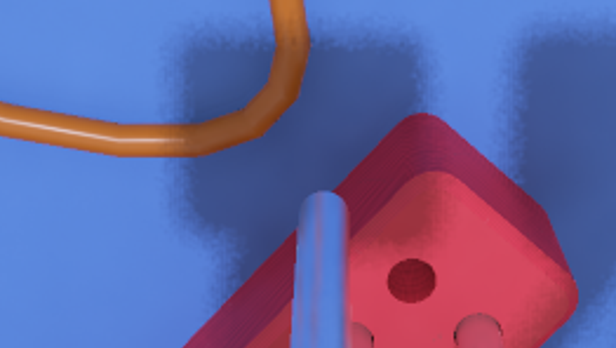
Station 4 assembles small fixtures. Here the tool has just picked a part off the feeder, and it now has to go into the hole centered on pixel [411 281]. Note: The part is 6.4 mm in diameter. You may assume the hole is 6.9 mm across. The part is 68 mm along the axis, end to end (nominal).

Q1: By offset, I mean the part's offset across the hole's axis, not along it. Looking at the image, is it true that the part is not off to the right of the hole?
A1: Yes
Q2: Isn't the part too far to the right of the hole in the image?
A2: No
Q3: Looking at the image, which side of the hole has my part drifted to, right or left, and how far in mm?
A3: Left, 11.2 mm
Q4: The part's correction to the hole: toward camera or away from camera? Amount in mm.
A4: Away from camera, 14.2 mm.
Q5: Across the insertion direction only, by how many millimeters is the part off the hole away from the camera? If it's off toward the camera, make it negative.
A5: -14.2 mm
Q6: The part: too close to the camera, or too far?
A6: Too close
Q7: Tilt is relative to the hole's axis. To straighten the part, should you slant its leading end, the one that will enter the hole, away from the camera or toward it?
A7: away
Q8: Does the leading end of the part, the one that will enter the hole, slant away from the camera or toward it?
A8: toward
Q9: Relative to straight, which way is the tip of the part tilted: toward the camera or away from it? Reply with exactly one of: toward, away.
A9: toward
